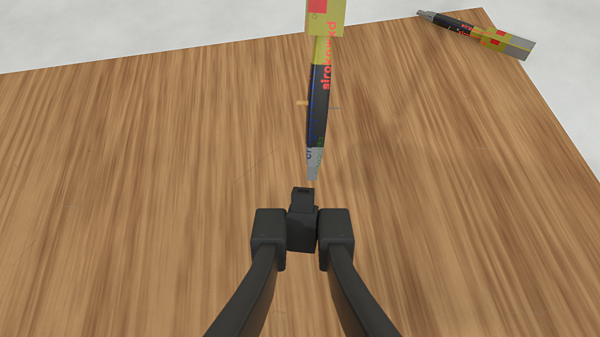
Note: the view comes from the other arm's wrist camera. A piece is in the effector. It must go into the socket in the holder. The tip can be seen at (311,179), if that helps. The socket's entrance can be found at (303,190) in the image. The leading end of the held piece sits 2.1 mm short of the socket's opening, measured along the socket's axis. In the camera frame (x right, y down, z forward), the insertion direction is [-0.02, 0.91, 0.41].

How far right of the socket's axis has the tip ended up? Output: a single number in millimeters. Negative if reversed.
3

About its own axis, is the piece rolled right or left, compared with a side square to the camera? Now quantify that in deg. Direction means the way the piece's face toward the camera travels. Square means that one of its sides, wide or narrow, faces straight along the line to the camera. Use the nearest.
Hard to tell from this view: probably between 5.0 deg left and 40.0 deg right. A closer look or another angle would help.

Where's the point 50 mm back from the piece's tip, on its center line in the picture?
(323,30)

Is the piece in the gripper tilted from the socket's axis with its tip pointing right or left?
left

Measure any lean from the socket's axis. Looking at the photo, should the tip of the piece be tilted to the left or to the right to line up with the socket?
To the right.

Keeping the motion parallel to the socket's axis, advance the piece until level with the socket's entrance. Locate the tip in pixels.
(311,184)

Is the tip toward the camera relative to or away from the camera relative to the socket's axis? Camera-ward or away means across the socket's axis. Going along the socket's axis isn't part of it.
away

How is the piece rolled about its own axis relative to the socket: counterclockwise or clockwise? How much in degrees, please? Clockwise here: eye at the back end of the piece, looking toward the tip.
Unclear from this view: somewhere between 5.0 deg clockwise and 40.0 deg counterclockwise. I'd look again from closer, or from another side.
